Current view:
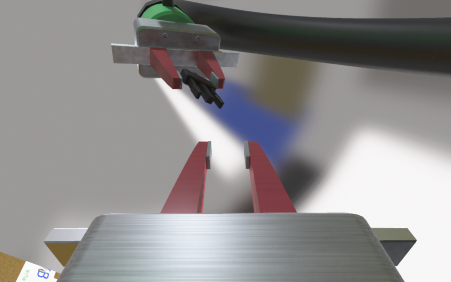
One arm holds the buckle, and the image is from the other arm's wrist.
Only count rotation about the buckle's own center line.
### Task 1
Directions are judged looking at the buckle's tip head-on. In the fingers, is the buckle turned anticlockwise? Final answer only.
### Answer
no
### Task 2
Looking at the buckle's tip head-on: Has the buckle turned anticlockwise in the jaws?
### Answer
no
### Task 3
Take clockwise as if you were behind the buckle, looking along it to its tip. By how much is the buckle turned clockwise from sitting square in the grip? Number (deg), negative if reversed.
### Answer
-25
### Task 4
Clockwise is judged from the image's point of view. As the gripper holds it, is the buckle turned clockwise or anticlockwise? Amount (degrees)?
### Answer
clockwise, 25°
